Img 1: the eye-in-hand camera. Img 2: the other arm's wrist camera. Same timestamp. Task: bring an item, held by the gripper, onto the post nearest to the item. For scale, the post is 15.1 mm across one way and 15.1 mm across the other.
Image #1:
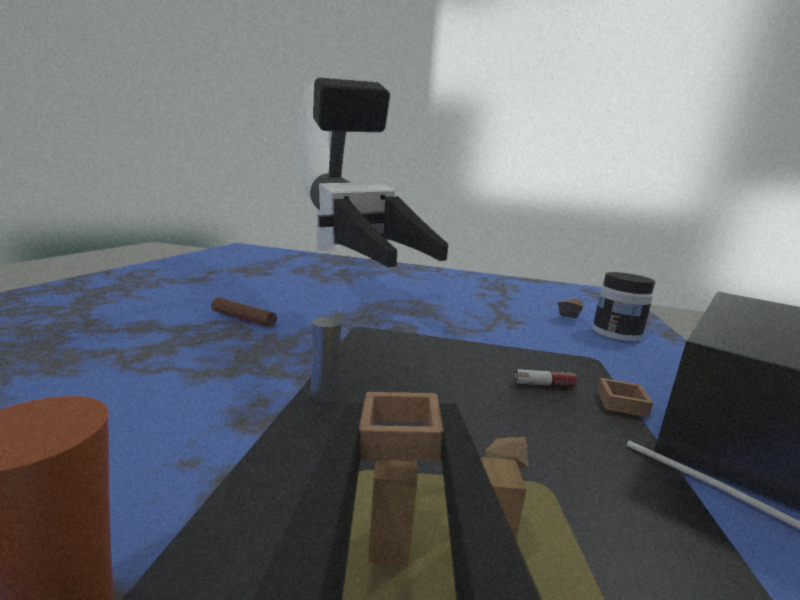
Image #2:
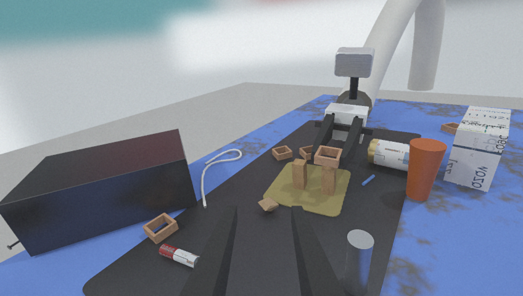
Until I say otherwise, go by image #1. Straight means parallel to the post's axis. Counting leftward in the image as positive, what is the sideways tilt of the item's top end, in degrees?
3°
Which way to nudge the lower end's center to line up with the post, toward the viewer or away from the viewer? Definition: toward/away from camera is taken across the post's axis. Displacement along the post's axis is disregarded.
Toward
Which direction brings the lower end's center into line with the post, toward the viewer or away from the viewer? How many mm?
2.6 mm toward
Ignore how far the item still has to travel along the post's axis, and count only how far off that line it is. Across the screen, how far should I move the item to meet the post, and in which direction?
0.9 mm to the left
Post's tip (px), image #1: (396, 464)
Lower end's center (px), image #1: (400, 437)
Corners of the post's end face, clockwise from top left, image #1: (376, 449), (416, 452), (417, 481), (373, 478)
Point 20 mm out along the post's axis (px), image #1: (400, 416)
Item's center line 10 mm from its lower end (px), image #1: (401, 412)
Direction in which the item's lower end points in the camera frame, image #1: [-0.02, 0.97, 0.22]
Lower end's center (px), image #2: (328, 160)
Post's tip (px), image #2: (329, 166)
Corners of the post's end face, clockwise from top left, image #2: (324, 162), (336, 164), (334, 170), (321, 168)
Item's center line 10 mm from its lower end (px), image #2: (328, 153)
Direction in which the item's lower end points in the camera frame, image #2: [0.06, 0.87, 0.48]
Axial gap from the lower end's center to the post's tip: 9.8 mm
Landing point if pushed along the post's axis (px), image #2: (327, 167)
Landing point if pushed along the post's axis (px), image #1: (398, 460)
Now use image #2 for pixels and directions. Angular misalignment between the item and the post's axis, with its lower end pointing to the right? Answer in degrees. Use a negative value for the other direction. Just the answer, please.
-3
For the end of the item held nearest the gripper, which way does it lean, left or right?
right
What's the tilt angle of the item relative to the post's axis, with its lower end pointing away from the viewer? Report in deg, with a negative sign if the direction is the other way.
4
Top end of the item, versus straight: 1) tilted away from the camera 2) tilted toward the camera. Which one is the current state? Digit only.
2
